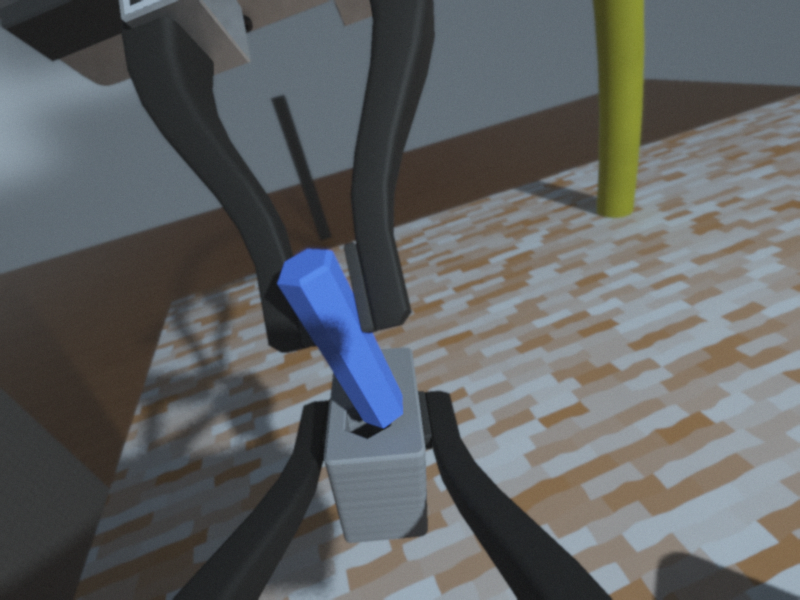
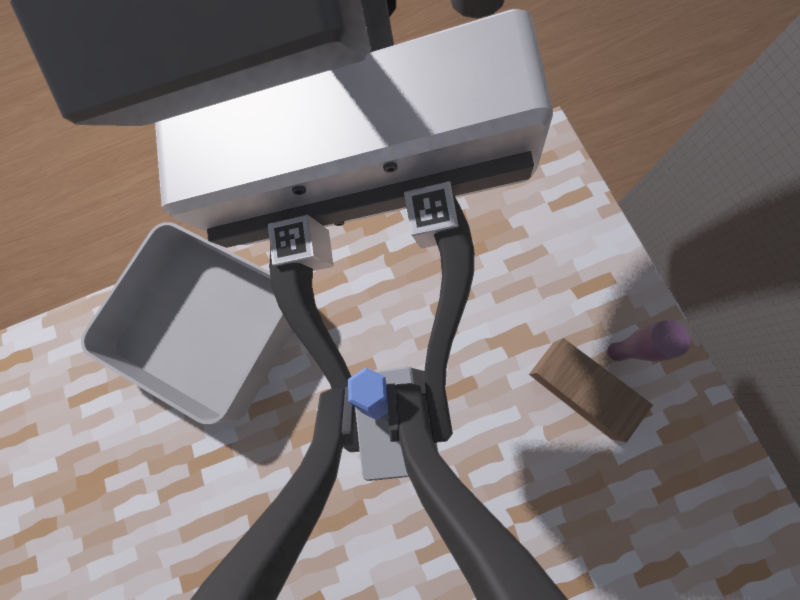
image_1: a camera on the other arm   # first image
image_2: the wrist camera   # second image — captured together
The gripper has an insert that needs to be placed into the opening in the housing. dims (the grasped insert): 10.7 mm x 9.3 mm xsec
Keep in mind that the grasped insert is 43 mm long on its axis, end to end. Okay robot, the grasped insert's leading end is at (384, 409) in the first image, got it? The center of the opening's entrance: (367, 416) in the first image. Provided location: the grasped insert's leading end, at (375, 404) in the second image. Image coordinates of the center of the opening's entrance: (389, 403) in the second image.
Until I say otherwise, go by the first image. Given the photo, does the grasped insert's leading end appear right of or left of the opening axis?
right
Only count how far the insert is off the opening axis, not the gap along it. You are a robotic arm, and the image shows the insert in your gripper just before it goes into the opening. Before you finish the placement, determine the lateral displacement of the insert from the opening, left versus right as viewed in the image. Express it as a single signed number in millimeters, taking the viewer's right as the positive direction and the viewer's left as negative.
+4.2 mm
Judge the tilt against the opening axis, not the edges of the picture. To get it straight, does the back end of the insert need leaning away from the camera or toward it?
Away from the camera
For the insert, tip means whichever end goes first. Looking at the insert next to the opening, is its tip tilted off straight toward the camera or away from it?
Its tip is tilted off away from the camera.
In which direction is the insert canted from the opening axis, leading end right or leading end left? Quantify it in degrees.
14° right
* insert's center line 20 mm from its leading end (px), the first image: (353, 354)
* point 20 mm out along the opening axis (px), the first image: (357, 352)
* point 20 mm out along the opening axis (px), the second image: (372, 405)
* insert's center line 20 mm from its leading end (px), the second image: (372, 398)
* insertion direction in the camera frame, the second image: [0.22, 0.20, 0.95]
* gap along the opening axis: 2.0 mm
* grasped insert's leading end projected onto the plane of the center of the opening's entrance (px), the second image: (377, 404)
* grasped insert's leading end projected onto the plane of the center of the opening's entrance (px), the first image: (385, 415)
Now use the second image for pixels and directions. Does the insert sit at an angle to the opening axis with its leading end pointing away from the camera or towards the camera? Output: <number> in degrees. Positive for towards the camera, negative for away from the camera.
-14
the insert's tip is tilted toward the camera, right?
no
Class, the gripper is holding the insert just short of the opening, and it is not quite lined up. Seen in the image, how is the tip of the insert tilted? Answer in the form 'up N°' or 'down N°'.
down 5°
